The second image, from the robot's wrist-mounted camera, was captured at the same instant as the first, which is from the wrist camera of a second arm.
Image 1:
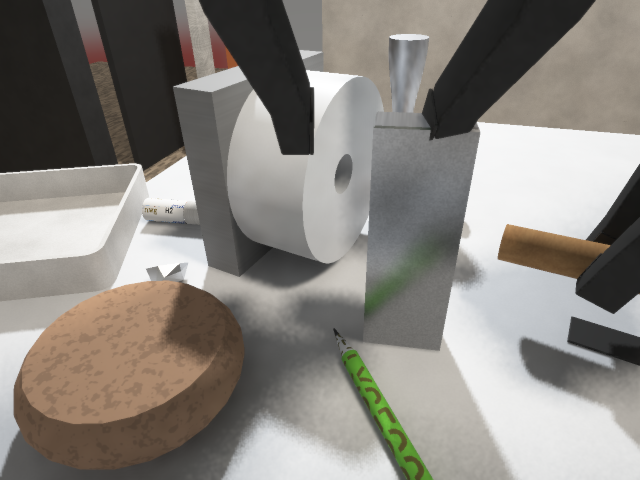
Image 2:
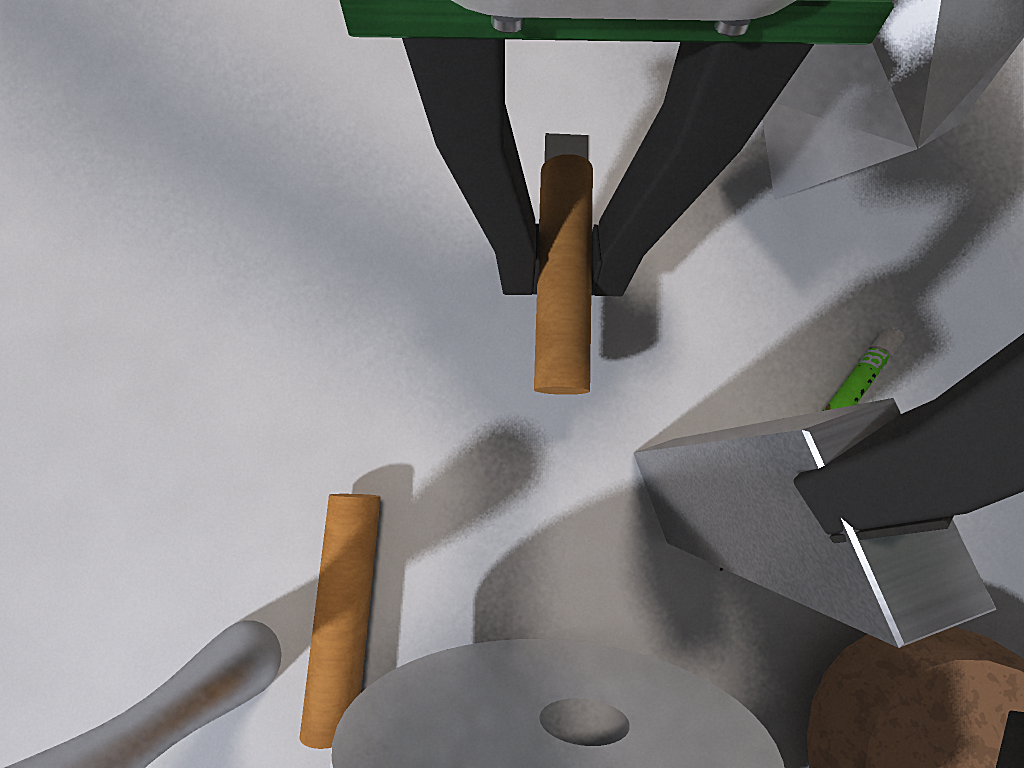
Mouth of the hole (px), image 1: [343, 174]
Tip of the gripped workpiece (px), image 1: [502, 241]
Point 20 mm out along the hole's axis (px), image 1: [382, 182]
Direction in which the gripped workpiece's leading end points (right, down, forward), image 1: [-0.86, -0.24, 0.45]
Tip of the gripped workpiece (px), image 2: [561, 390]
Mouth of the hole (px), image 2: [583, 719]
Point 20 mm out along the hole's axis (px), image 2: [582, 622]
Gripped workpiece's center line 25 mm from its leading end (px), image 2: [563, 307]
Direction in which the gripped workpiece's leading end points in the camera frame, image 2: [-0.04, 0.99, -0.15]
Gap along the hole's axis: 0.0767 m
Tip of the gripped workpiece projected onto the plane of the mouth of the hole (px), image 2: [564, 683]
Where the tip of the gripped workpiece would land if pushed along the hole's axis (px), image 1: [345, 203]
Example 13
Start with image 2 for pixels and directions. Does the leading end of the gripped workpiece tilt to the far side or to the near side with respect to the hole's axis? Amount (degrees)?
1.6° to the far side
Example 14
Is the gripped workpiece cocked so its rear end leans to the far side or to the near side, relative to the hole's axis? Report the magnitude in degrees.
1.6° to the near side
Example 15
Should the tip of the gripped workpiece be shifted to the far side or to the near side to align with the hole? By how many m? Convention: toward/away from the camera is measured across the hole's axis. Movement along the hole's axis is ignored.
0.0169 m to the near side
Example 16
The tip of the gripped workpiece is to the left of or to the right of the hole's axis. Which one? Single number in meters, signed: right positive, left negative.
-0.0045
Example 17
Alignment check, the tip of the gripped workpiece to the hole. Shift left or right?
Right
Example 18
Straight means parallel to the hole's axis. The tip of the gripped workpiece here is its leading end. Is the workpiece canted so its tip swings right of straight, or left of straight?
Left
